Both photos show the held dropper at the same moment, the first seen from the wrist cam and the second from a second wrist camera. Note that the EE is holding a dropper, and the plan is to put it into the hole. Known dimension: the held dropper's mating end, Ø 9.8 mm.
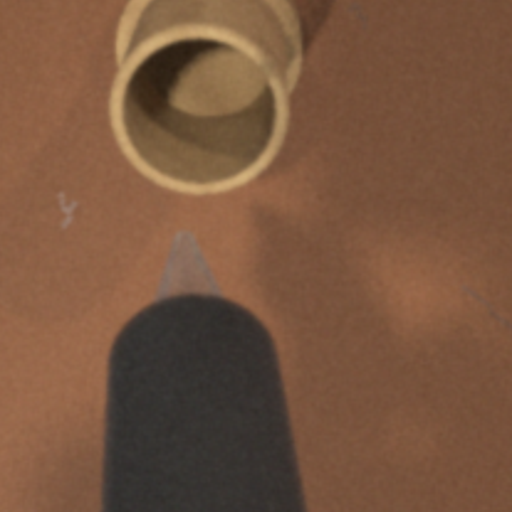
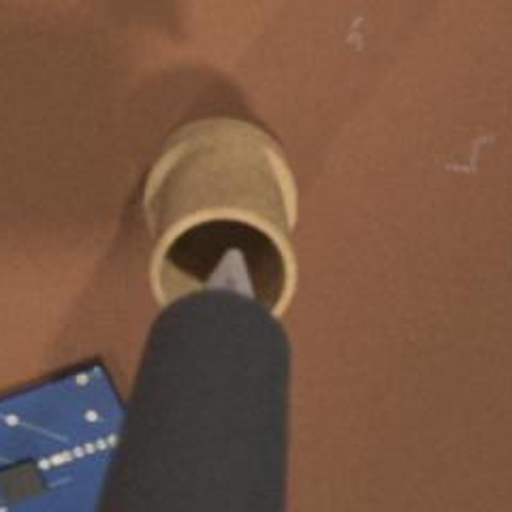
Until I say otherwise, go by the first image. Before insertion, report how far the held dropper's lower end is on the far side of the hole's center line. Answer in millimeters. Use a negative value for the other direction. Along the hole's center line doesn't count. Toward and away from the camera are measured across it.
9.1

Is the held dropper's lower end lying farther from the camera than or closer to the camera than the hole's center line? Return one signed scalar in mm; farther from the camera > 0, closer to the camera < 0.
9.1

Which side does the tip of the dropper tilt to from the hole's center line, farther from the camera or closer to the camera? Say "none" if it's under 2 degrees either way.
none

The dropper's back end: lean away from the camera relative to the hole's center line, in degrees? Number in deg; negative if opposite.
1

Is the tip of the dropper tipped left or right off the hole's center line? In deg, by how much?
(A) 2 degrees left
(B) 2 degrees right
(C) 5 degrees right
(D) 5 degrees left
D

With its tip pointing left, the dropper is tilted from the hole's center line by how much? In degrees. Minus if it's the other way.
5
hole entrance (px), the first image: x=199, y=112
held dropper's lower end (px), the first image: x=184, y=239
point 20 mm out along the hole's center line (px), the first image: x=188, y=178
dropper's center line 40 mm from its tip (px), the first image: x=200, y=474
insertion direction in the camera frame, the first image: [0.02, -0.36, 0.93]
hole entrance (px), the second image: x=223, y=276
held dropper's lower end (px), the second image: x=233, y=257
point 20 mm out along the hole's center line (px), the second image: x=226, y=351
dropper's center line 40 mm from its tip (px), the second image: x=203, y=437
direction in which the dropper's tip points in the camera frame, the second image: [0.11, -0.31, 0.94]
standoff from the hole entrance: 13.7 mm
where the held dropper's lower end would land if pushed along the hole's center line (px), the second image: x=231, y=213
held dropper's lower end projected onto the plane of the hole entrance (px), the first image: x=191, y=189

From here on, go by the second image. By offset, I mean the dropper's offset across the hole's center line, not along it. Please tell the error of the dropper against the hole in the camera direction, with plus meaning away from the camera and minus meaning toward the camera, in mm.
-9.0 mm

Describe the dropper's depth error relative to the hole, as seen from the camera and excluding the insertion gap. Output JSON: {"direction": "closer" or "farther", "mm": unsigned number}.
{"direction": "closer", "mm": 9.0}

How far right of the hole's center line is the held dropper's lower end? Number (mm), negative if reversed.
1.5
